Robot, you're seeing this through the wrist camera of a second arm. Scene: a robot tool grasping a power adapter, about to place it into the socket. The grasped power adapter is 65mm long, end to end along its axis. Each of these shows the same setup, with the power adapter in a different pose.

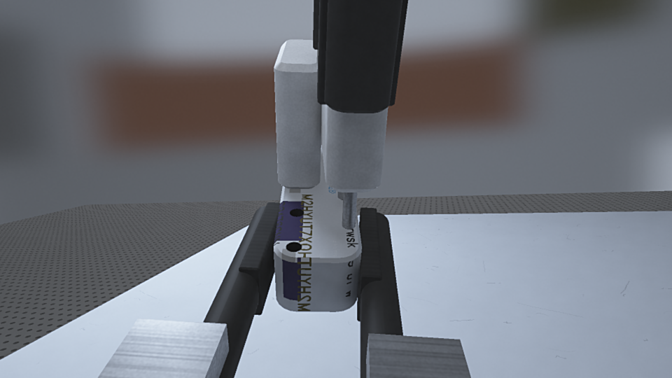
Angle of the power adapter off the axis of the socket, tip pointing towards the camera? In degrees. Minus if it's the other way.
+3
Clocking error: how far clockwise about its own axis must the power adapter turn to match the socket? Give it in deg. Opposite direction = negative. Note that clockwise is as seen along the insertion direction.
+2
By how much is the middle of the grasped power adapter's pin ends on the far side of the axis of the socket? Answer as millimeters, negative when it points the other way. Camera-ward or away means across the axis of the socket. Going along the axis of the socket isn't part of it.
+7.9

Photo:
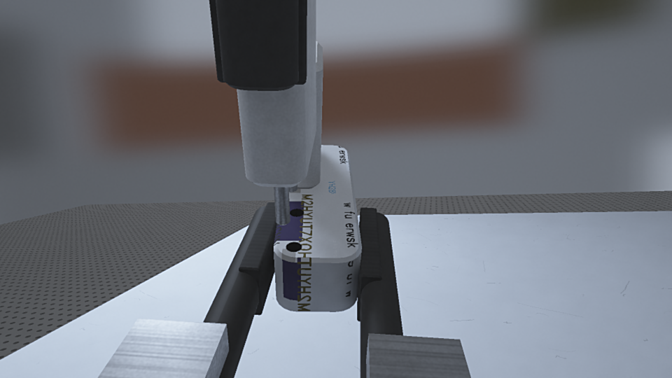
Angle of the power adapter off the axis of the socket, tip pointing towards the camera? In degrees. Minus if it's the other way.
0
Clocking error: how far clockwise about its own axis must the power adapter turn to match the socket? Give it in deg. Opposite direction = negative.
-4
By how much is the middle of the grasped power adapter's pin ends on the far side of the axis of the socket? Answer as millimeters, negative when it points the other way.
+1.6

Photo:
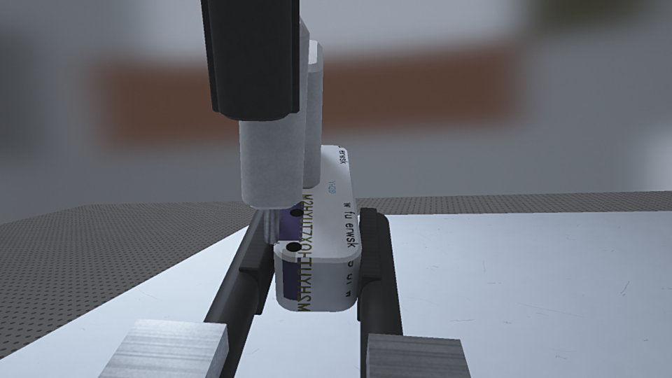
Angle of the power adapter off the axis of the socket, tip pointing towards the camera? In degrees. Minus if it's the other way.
0
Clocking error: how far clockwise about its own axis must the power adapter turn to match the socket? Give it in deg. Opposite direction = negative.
+8
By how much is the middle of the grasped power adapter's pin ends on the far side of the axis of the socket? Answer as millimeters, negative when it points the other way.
+1.1

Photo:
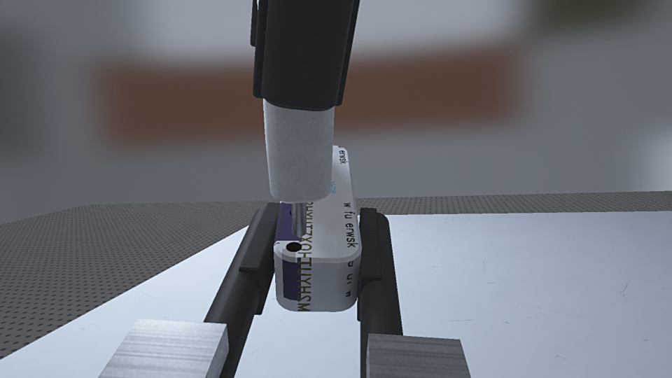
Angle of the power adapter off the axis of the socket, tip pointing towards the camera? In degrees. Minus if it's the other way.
-2
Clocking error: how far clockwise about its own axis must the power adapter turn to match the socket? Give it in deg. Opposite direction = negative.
+9

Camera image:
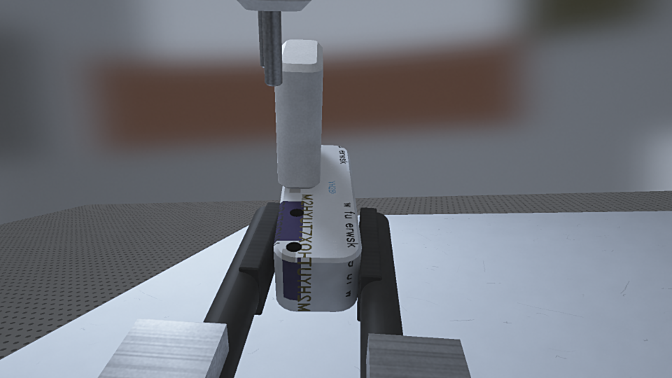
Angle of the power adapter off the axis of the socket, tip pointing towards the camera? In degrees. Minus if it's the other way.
+2
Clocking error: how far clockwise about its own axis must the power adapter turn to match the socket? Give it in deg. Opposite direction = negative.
+10
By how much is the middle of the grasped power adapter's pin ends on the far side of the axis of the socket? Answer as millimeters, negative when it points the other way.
-0.5

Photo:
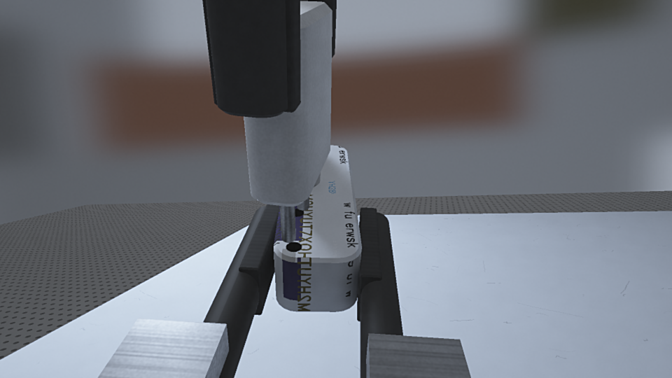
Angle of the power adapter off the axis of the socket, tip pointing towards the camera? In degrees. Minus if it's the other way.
+2
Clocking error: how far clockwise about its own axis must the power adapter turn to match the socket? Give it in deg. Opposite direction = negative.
-12

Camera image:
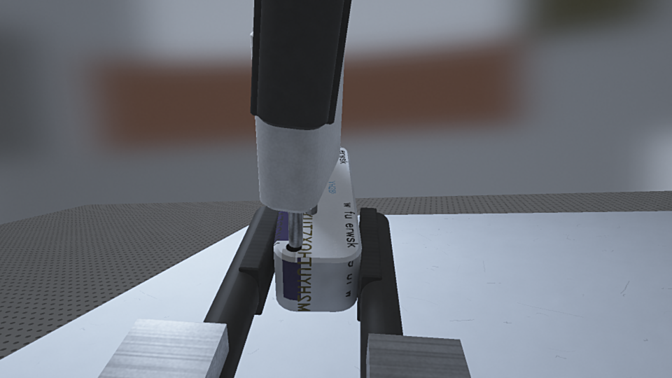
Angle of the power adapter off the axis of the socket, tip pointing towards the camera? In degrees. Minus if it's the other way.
+1
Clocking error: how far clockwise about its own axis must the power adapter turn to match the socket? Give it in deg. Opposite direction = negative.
-13
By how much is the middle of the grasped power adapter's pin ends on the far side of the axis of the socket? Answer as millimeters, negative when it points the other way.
0.0

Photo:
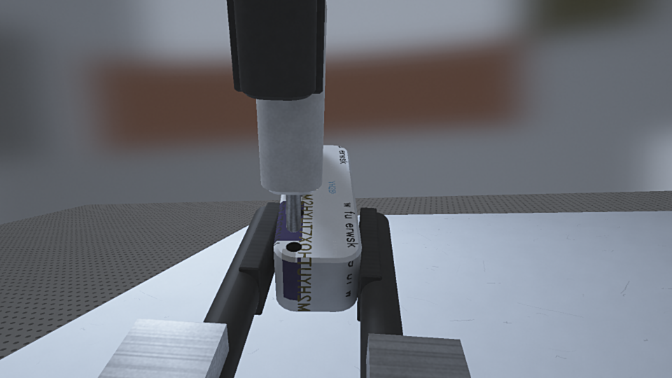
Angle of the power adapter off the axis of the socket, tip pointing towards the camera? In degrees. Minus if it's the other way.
0
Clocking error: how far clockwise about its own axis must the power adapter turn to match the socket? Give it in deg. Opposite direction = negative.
0
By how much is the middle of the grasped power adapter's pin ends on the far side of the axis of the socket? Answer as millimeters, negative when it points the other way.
0.0
